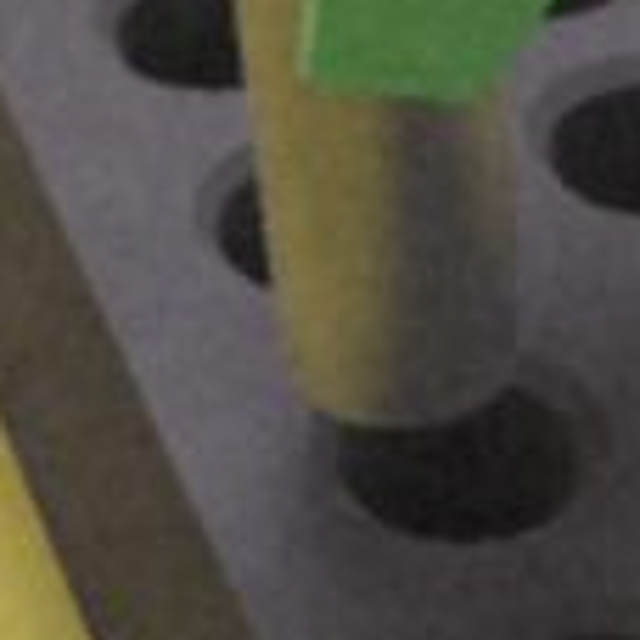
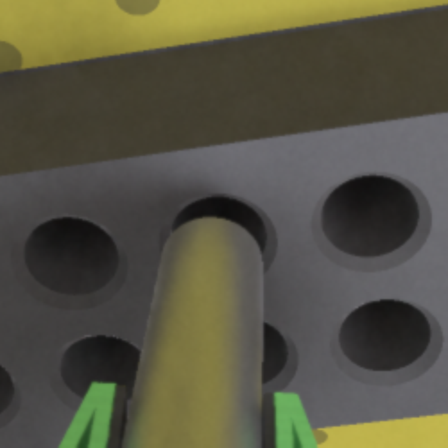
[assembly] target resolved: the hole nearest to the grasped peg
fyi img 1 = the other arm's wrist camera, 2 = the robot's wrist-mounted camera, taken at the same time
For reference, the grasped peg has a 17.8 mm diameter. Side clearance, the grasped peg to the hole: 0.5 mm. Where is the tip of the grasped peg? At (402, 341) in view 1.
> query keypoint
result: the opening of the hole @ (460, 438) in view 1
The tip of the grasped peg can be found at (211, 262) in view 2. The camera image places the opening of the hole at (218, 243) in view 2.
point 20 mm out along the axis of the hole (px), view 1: (463, 236)
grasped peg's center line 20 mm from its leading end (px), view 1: (381, 137)
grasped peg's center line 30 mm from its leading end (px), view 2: (198, 385)
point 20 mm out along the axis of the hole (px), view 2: (215, 318)
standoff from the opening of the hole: 11 mm
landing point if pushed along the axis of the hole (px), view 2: (213, 223)
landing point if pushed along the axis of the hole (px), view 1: (402, 453)

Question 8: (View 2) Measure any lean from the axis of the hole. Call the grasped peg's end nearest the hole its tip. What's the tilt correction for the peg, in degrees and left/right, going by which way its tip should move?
2° left

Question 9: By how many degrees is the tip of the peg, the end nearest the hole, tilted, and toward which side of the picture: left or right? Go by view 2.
2° to the right

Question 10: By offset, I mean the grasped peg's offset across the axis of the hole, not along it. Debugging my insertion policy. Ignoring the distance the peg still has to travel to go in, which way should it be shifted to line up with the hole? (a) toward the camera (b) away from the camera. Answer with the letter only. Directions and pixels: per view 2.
b

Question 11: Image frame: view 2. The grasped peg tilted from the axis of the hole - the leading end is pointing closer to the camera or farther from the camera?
farther

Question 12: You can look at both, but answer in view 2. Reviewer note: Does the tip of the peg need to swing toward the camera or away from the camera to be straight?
The tip needs to swing 5° toward the camera.
